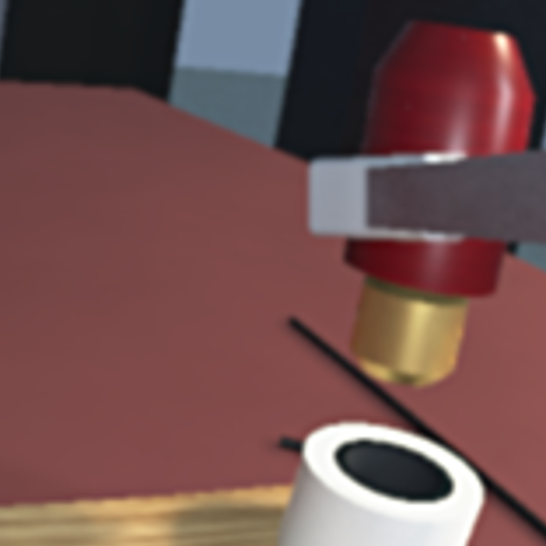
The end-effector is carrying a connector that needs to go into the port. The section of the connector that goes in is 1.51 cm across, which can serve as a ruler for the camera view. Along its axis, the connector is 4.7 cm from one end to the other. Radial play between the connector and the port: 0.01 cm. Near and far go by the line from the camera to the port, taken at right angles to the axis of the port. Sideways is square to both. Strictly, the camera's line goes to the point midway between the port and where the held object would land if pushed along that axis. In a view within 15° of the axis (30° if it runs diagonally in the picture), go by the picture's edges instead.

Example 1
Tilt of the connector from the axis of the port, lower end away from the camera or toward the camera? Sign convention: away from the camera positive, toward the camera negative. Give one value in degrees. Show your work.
If it were straight, the connector would be seen about 70° from end-on
It's seen about 74° from end-on
Its tail end leans 74 - 70 = 4° away from the camera, so its lower end points toward the camera
=> -4

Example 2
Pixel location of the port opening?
(394, 469)

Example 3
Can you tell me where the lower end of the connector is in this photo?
(397, 372)

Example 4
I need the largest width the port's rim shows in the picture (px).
102 px

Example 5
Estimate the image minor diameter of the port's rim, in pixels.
45 px

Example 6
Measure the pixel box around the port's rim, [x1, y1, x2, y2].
[345, 444, 443, 497]

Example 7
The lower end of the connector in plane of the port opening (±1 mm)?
no

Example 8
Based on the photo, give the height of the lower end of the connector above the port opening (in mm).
15.1 mm

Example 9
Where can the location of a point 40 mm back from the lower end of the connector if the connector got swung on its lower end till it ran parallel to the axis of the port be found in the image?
(469, 85)

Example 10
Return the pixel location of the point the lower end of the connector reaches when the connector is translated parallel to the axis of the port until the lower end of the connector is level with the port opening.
(367, 468)
